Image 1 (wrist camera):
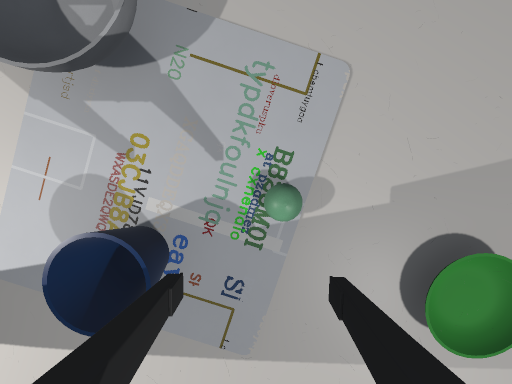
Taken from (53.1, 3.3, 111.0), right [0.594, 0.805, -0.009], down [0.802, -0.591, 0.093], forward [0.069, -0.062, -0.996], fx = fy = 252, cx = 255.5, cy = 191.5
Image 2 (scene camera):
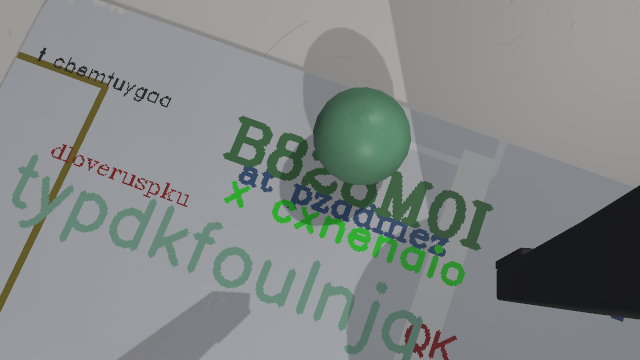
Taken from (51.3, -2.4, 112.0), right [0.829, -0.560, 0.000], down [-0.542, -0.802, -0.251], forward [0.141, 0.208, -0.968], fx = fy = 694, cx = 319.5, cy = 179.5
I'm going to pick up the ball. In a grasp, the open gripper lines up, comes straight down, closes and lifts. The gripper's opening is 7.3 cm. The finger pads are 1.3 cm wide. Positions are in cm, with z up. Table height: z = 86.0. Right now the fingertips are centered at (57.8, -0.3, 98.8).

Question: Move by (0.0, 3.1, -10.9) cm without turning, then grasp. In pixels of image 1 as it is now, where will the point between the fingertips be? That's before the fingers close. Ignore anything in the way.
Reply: (284, 212)

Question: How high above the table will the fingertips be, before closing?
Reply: 1.9 cm

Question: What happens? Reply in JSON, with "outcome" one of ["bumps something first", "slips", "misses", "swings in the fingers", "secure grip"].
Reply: {"outcome": "secure grip"}

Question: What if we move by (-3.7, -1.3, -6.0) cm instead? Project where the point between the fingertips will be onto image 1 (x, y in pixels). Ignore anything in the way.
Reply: (211, 219)

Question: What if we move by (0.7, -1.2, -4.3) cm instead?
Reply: (248, 274)

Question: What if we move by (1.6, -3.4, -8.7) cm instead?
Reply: (236, 275)
